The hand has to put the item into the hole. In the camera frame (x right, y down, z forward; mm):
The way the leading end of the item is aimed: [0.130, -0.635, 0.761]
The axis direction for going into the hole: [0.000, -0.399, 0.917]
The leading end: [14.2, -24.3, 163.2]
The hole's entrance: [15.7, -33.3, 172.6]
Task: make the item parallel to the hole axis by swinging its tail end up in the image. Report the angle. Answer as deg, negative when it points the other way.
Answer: 16
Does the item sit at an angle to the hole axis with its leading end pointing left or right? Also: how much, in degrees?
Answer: right, 7°
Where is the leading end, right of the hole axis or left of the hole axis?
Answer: left
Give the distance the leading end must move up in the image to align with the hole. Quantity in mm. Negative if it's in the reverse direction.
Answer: 4.5
